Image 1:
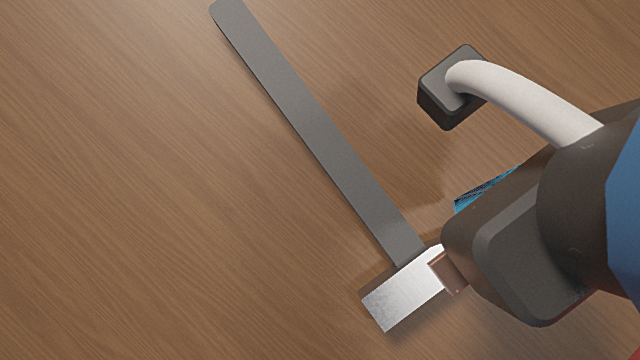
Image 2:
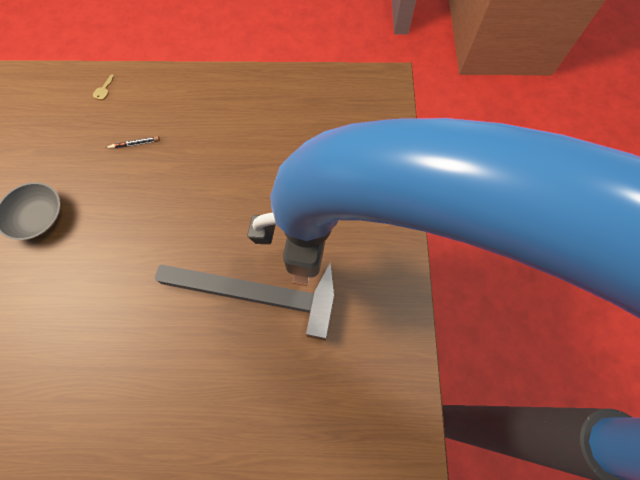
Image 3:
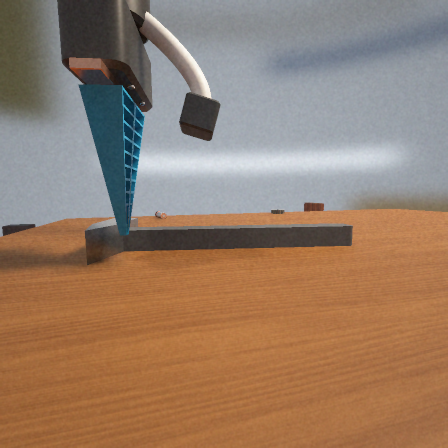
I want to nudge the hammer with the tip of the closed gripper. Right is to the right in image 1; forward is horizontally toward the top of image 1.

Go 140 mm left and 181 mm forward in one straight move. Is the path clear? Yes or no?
Yes
